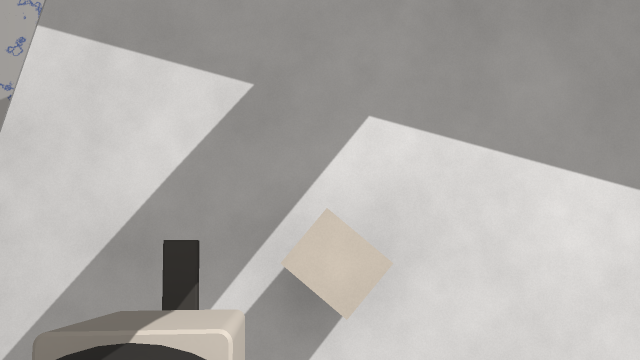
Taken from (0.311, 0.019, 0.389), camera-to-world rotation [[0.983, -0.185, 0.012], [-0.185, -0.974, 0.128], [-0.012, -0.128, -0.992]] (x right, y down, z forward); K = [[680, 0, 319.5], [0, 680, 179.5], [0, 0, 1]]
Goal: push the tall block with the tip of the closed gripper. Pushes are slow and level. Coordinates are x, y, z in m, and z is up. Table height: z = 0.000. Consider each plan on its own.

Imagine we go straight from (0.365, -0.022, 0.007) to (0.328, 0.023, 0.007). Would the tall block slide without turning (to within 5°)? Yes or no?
No

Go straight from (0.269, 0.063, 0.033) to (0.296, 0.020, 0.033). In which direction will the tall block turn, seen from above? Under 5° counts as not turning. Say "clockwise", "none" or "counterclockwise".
counterclockwise

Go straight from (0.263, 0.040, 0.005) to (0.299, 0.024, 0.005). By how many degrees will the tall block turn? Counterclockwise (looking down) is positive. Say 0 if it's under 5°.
14

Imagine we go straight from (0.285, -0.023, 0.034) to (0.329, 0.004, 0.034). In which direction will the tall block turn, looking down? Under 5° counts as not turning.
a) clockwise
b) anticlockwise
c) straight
b
